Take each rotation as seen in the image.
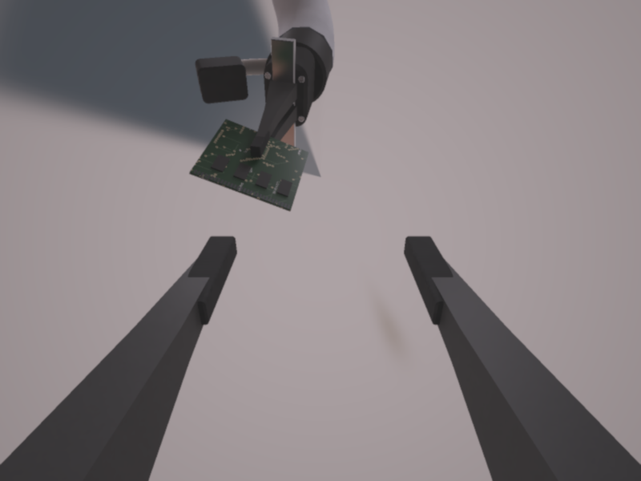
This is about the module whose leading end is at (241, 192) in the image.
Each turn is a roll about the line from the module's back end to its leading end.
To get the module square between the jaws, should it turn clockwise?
no

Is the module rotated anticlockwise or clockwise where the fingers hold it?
clockwise
